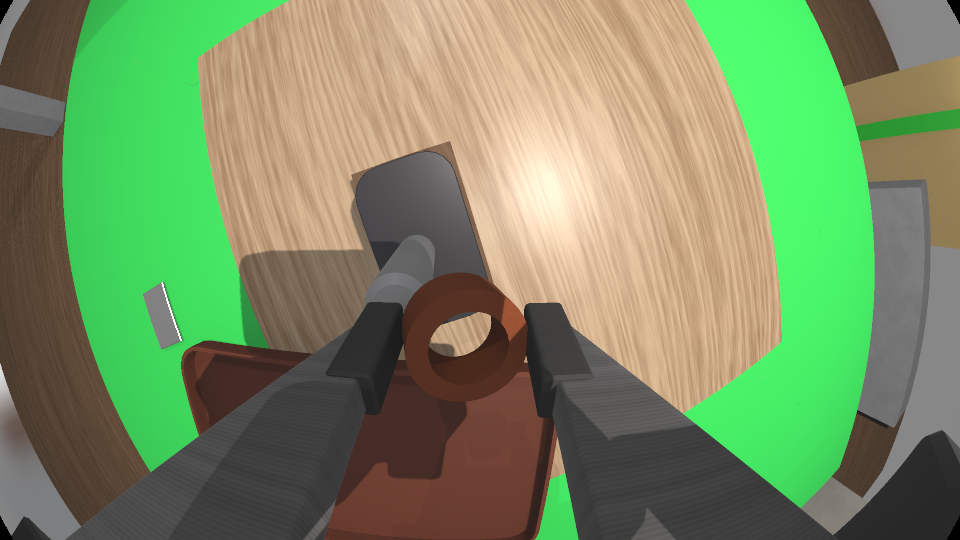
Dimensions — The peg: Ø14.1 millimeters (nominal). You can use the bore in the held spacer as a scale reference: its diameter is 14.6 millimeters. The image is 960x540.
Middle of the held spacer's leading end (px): [456, 325]
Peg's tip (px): [395, 308]
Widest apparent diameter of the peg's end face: 49 px
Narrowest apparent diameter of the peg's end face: 45 px
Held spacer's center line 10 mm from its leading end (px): [468, 348]
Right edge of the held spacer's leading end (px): [508, 327]
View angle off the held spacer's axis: 27°
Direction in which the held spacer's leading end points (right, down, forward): [-0.26, -0.25, 0.93]
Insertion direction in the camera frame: [-0.11, -0.23, 0.97]
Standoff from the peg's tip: 1.8 mm
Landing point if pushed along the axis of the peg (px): [456, 321]
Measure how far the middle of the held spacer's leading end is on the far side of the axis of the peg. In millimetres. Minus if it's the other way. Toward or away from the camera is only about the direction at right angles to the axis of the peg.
+1.5
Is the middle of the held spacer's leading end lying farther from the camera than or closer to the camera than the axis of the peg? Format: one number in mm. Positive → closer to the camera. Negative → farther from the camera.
-1.5
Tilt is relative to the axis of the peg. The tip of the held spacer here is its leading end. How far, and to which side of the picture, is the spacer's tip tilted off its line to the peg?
9° to the left
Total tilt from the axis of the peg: 9°
